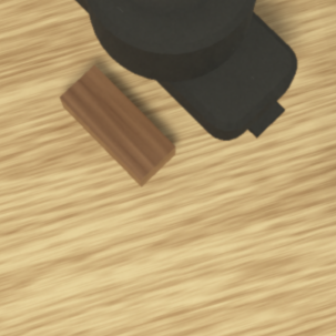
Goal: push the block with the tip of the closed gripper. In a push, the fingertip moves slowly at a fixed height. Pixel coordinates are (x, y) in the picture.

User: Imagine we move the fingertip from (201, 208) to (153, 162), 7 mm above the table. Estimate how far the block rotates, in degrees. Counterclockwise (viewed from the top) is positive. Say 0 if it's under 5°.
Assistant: 0
